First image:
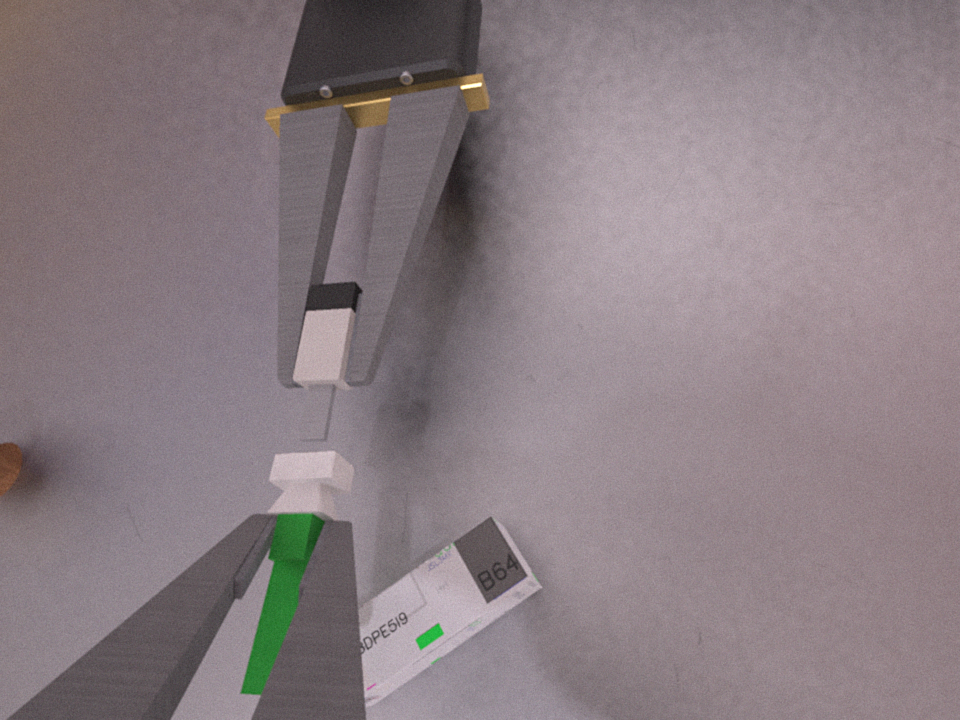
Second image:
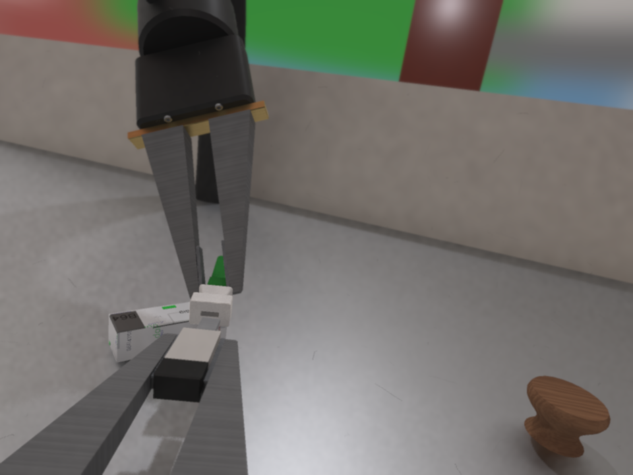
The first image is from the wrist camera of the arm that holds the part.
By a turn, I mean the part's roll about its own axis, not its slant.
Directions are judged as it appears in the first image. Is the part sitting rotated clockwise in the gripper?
No
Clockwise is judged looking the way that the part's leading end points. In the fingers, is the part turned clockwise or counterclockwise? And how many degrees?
Counterclockwise, 20.6°
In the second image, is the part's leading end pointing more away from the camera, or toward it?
Toward
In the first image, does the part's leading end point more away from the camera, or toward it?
Away
